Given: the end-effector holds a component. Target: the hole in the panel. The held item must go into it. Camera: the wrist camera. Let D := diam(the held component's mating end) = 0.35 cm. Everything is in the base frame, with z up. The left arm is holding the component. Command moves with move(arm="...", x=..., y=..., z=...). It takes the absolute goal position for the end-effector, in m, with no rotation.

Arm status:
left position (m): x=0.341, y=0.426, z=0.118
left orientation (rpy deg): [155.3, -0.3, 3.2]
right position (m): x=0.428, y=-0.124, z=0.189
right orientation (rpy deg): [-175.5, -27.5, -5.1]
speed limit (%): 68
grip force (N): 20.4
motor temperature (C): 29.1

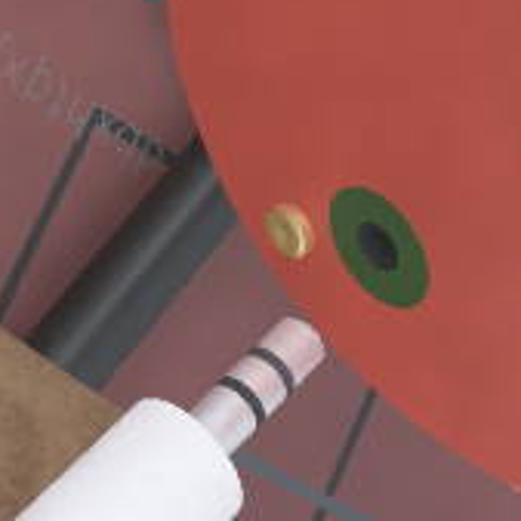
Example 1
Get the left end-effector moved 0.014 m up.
move(arm="left", x=0.341, y=0.426, z=0.132)
